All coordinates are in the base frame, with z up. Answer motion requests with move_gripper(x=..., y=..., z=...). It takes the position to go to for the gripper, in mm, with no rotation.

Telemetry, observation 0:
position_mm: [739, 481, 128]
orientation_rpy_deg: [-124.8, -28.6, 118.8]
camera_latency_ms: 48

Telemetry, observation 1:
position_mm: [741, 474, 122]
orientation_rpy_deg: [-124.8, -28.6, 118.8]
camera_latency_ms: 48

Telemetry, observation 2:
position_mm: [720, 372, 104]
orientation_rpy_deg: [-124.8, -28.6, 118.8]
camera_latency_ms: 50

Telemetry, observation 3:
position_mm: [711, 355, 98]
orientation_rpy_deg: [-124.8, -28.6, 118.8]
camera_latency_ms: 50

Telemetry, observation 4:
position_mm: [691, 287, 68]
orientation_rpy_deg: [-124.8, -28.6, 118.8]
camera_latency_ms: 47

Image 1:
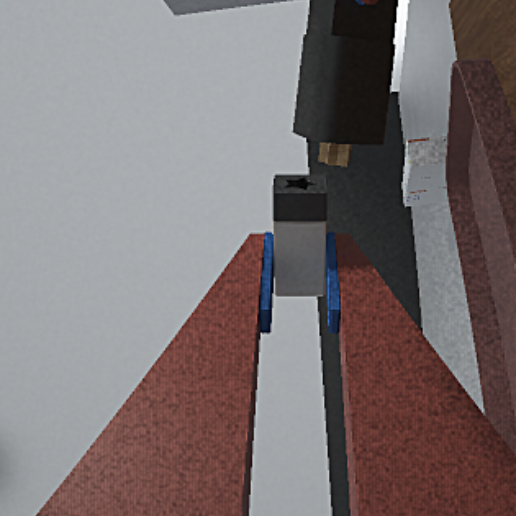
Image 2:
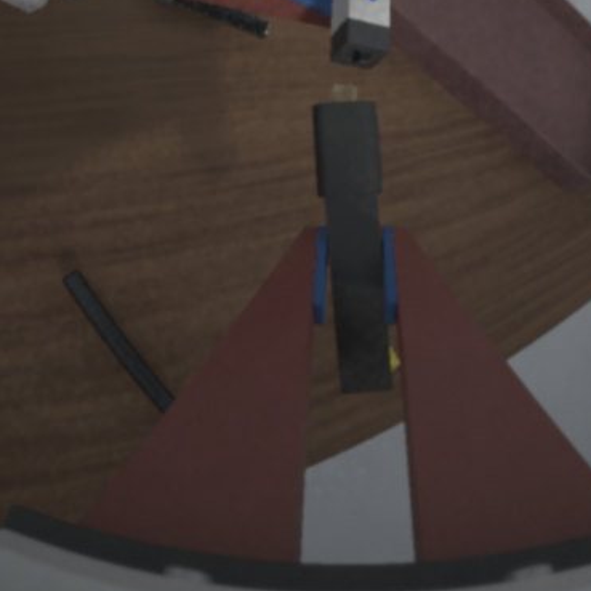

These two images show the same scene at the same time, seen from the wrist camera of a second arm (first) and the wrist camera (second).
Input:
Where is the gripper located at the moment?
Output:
[691, 287, 68]
